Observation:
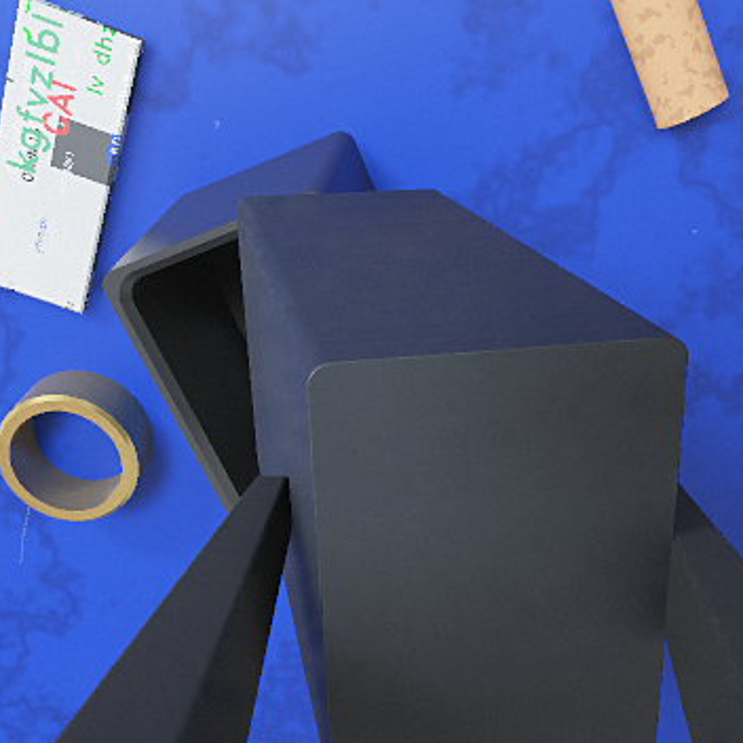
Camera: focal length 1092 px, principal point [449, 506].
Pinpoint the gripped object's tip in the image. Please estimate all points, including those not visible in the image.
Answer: [347, 333]
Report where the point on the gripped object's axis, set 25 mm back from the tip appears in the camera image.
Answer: [374, 379]
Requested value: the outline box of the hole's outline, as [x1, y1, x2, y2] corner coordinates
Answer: [120, 210, 421, 516]
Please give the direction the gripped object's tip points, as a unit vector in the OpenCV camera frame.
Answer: [-0.23, -0.39, 0.89]
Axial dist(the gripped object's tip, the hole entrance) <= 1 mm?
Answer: no
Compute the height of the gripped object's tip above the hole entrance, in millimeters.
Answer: 11.8
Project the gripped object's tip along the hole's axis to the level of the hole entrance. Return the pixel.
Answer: [353, 309]
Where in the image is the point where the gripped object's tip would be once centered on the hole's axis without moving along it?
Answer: [266, 401]
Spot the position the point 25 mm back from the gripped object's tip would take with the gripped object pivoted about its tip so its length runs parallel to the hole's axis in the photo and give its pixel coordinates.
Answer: [332, 394]
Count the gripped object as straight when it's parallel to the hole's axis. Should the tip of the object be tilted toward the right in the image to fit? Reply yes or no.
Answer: yes
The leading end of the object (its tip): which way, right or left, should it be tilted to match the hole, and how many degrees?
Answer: Right, 11°
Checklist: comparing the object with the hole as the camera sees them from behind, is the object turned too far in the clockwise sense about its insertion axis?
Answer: Yes
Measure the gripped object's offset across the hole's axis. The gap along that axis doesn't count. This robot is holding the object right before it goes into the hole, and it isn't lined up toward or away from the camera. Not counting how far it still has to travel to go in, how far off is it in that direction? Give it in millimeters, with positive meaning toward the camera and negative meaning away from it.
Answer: +15.5 mm
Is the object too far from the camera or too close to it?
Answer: Too close to the camera, by 15.5 mm.
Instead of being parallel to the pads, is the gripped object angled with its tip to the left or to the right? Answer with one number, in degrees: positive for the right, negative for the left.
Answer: -14
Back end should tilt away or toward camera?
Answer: away
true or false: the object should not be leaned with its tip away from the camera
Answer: true
